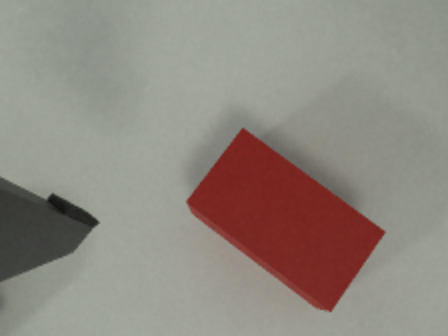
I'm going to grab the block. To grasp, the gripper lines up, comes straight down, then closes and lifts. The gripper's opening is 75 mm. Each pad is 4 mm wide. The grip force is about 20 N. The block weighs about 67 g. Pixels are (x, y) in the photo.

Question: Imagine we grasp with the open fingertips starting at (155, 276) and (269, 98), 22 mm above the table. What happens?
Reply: It's held firmly, and lifts cleanly.
